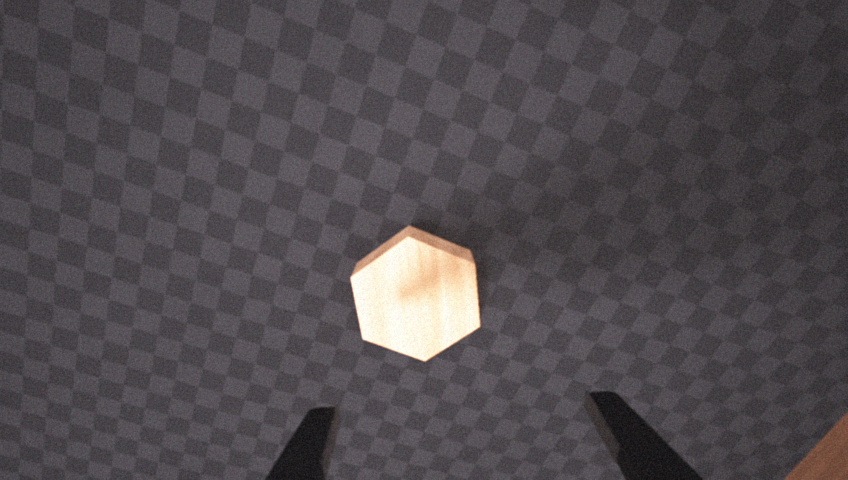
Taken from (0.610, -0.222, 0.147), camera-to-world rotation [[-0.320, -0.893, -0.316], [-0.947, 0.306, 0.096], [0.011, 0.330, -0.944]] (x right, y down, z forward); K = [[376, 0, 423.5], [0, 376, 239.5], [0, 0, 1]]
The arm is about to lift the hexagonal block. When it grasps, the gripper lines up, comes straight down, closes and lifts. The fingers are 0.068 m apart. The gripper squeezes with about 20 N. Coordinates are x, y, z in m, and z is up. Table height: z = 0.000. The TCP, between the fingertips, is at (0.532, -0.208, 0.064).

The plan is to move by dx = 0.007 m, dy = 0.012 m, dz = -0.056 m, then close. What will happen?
It's held firmly, and lifts cleanly.
